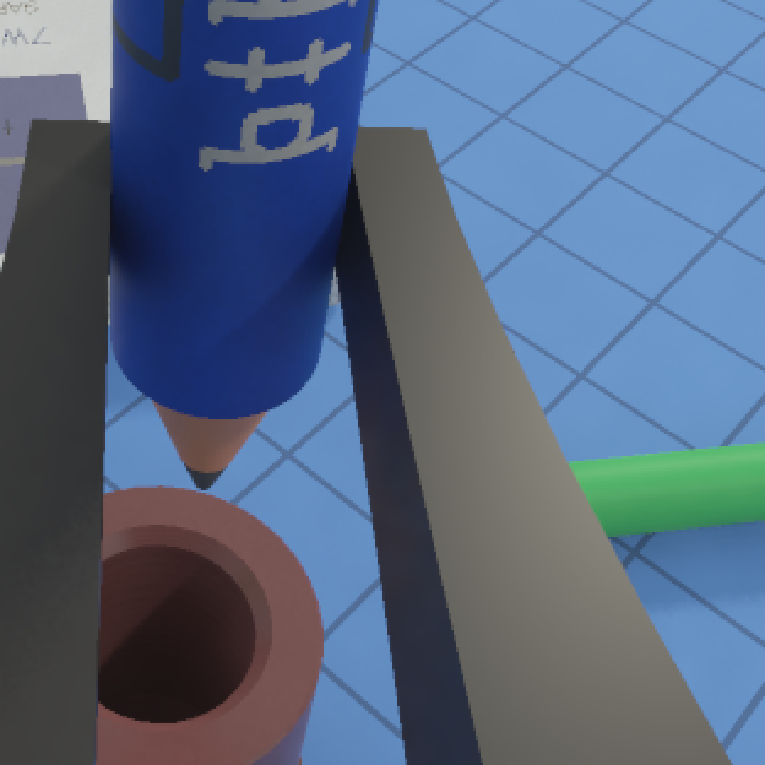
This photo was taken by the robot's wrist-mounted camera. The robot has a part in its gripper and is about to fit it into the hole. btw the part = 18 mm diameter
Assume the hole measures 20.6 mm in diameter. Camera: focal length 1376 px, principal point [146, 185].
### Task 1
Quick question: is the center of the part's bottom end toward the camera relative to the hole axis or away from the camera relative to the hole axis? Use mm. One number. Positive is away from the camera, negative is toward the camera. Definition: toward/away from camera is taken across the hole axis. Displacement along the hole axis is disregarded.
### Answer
2.7

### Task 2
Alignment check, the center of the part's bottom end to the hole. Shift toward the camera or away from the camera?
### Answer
toward

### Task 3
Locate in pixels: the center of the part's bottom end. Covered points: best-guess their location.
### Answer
[203, 482]

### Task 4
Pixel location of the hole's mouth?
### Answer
[159, 622]

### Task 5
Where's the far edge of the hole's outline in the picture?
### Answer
[167, 538]

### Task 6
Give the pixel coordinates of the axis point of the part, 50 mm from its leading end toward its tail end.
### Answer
[237, 73]

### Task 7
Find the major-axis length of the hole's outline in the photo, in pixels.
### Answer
195 px

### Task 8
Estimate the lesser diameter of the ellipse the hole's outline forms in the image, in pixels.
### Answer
177 px

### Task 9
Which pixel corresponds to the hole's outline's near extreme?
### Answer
[150, 715]

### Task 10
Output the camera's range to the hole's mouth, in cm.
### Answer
15.2 cm

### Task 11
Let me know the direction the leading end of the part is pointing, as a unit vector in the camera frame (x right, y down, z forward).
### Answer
[-0.02, 0.73, 0.68]

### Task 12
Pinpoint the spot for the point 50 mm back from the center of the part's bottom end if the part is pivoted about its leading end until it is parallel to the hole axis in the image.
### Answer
[244, 71]

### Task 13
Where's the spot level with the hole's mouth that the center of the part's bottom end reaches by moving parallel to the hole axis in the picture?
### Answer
[191, 602]

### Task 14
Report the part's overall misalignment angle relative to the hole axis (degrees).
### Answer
1 deg
